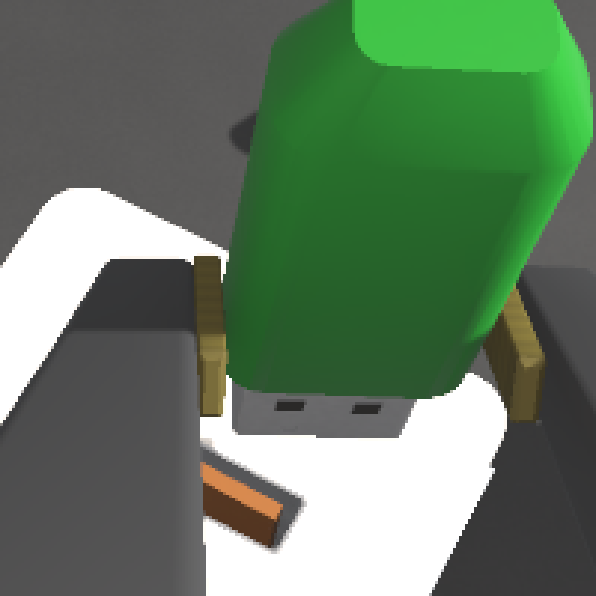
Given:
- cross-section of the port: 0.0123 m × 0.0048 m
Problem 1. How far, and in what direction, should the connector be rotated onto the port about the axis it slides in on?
28 degrees clockwise
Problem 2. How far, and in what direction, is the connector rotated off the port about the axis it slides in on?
28 degrees counterclockwise
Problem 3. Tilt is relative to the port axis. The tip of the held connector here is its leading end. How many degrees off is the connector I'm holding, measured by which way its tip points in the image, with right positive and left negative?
-2°
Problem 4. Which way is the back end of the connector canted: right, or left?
It's canted right.
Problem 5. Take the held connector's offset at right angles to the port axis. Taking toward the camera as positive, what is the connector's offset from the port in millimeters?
-4 mm
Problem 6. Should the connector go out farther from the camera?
No
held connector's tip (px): x=315, y=409
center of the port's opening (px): x=218, y=488
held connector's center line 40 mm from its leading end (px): x=425, y=107
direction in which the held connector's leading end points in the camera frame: [-0.07, 0.41, 0.91]
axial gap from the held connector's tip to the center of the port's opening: 9 mm
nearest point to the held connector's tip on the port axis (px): x=225, y=440
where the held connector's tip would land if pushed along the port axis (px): x=303, y=459
